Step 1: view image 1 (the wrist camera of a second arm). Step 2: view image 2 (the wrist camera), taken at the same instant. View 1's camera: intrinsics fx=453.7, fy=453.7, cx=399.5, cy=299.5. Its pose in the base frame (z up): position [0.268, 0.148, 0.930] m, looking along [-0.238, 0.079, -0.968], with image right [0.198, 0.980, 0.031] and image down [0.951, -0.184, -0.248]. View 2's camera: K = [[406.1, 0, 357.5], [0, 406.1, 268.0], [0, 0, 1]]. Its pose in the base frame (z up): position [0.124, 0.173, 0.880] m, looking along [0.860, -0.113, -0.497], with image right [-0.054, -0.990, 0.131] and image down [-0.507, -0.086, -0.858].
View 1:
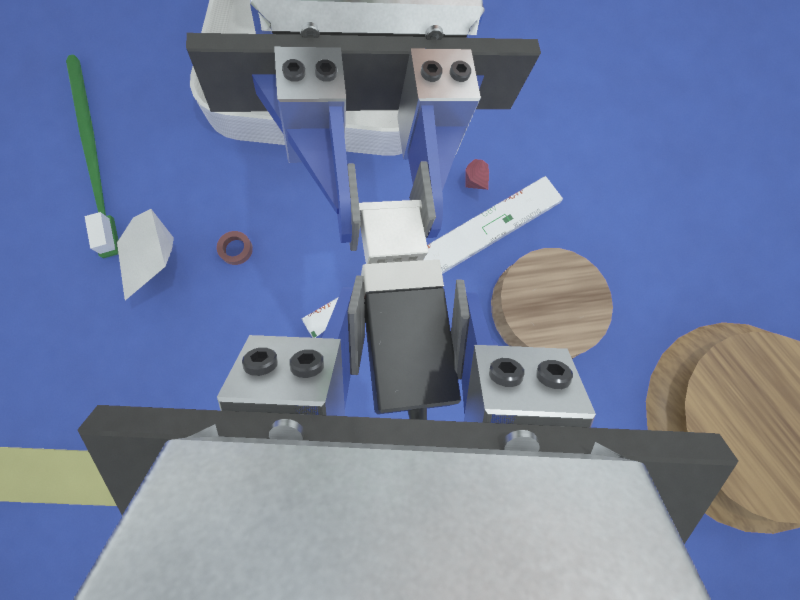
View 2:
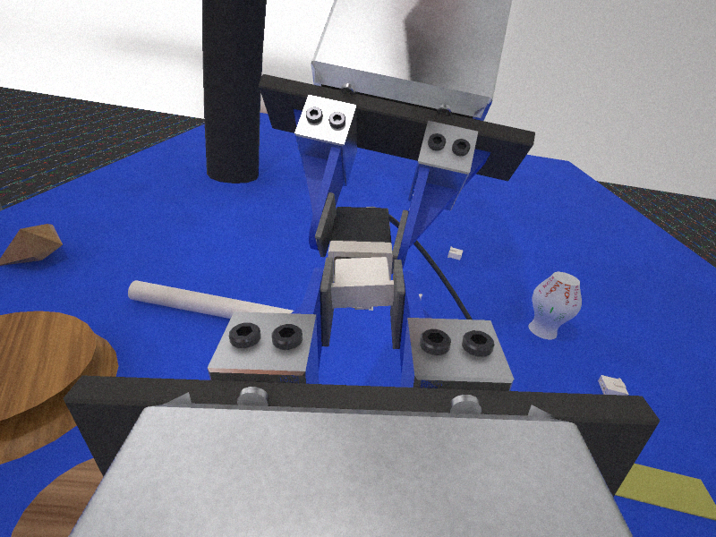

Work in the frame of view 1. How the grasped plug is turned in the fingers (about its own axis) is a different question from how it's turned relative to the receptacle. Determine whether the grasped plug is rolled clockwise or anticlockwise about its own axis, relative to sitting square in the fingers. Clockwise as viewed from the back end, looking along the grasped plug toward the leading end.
anticlockwise
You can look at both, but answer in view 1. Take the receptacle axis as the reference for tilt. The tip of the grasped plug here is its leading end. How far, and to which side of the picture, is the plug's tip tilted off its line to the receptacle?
3° to the right
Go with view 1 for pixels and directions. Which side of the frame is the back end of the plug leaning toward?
Left
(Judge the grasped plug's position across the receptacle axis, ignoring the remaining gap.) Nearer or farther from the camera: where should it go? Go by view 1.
farther
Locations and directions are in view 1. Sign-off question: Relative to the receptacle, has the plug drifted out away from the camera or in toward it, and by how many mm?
In toward the camera, 1.6 mm
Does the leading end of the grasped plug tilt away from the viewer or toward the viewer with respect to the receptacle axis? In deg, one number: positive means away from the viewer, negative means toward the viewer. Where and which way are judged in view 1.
-1
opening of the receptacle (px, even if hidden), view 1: [399, 269]
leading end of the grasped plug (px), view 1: [397, 259]
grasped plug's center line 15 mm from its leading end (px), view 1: [388, 208]
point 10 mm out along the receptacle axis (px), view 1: [394, 234]
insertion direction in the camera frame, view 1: [0.12, 0.96, -0.26]
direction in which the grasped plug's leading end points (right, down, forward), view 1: [0.17, 0.94, -0.28]
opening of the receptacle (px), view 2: [359, 267]
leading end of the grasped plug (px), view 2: [361, 266]
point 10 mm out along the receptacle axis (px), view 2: [359, 285]
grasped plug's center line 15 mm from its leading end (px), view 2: [362, 296]
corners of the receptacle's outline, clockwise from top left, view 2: [333, 256], [386, 258], [385, 278], [333, 276]
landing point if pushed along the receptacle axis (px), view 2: [361, 263]
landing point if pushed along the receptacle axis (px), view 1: [398, 267]
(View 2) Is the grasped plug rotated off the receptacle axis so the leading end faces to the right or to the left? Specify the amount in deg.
left, 3°
